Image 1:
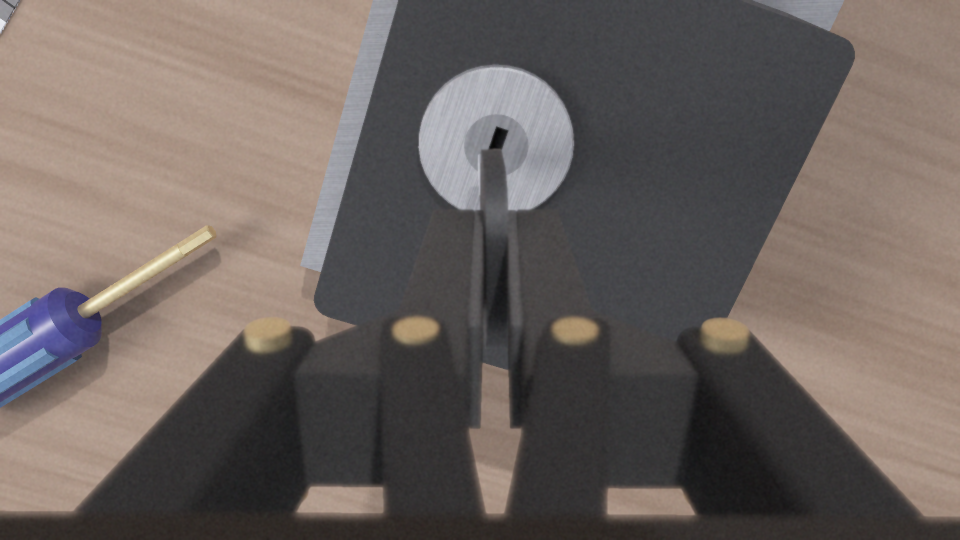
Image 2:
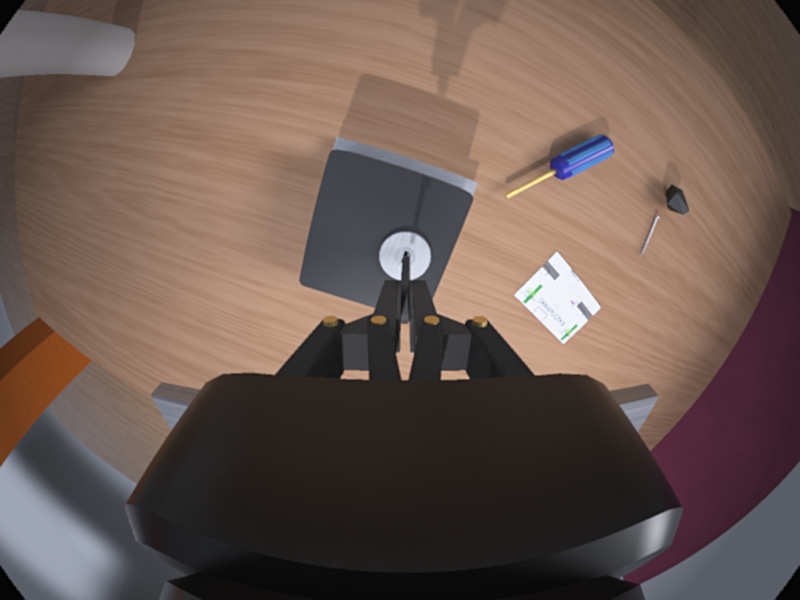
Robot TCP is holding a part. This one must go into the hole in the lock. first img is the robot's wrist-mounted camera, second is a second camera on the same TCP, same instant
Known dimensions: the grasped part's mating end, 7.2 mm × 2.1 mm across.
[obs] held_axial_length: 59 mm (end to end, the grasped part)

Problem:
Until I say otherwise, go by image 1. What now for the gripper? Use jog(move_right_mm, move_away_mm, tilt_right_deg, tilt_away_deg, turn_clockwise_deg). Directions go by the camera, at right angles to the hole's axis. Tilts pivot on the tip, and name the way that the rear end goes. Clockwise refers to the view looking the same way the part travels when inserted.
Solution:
jog(2.7, -2.8, -2, 2, 19)
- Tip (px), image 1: (483, 167)
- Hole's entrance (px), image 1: (496, 145)
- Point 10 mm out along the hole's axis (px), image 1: (496, 159)
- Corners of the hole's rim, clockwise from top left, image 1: (496, 126), (508, 130), (496, 165), (483, 161)
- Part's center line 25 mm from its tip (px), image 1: (487, 206)
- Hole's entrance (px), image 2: (404, 257)
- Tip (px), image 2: (409, 255)
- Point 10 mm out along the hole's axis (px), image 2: (404, 262)
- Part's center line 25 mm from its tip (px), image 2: (407, 272)
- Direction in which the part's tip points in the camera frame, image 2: [0.06, -0.47, 0.88]
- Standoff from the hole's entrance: 6 mm
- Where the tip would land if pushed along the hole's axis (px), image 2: (409, 252)
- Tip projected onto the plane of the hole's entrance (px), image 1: (483, 159)

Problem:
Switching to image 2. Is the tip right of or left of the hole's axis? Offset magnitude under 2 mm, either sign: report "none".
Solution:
Right

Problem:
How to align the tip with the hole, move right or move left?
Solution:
Left

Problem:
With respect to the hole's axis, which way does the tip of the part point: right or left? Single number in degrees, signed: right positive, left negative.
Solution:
2.1

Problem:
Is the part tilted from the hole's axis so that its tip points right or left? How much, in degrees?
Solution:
2.1 degrees right
